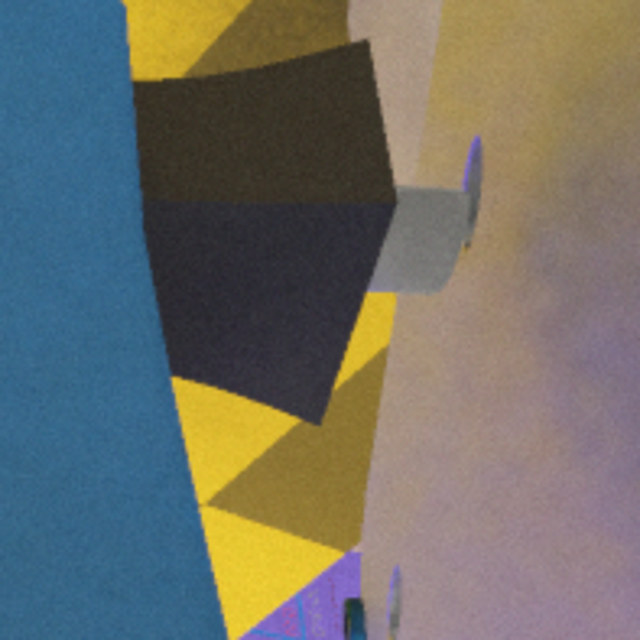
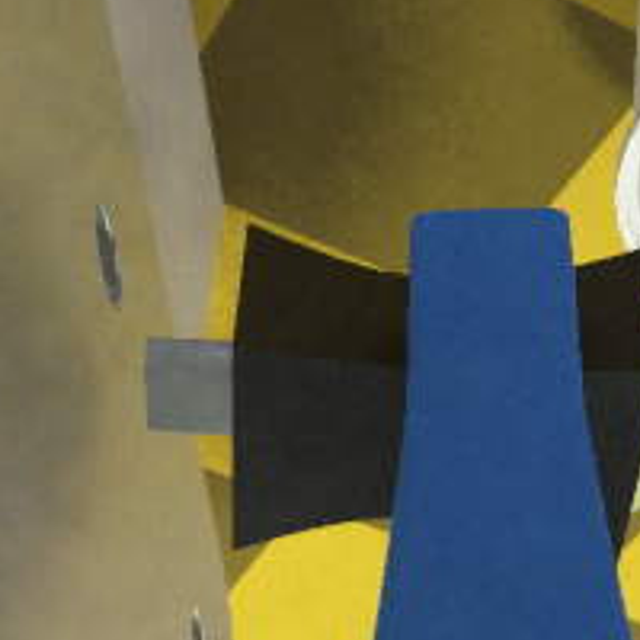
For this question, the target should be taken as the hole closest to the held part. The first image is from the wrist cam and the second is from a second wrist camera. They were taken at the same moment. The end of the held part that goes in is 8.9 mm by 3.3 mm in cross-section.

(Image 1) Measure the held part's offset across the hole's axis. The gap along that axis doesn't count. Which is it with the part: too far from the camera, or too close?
Too close to the camera, 9.0 mm.

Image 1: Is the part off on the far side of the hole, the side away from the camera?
No

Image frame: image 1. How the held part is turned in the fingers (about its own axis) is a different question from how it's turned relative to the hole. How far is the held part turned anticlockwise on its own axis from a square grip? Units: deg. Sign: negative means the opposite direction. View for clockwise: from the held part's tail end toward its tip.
-2

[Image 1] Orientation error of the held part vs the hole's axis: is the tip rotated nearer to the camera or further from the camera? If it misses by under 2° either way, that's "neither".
further

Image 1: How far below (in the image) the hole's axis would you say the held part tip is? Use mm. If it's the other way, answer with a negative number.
+2.9

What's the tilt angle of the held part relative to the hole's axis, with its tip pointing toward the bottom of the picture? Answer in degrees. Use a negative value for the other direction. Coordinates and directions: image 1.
+5

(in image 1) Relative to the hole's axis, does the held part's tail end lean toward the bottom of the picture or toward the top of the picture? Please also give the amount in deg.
5° up

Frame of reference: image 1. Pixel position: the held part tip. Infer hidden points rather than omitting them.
[451, 243]

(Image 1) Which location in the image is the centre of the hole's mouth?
[470, 194]

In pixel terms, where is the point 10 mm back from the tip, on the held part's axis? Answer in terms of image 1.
[281, 234]

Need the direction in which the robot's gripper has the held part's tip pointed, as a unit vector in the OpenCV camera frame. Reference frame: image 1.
[1.00, 0.06, 0.08]

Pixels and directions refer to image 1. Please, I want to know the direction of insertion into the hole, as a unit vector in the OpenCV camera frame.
[1.00, -0.03, -0.01]

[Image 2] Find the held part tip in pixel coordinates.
[148, 384]

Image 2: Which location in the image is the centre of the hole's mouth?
[108, 257]

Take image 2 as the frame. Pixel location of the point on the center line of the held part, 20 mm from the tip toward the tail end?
[433, 400]

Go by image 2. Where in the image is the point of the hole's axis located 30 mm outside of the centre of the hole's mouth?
[528, 245]

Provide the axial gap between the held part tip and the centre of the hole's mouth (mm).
3.1

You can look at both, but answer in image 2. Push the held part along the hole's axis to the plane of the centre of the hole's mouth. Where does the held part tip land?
[104, 386]

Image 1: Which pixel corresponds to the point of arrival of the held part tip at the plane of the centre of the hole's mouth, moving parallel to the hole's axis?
[504, 241]
